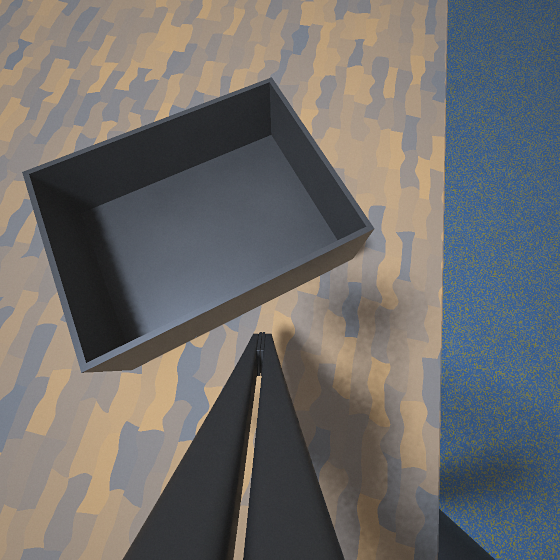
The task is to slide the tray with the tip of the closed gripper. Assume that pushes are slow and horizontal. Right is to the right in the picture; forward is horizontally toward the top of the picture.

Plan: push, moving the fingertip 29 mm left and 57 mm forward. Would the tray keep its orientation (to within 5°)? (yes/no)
yes
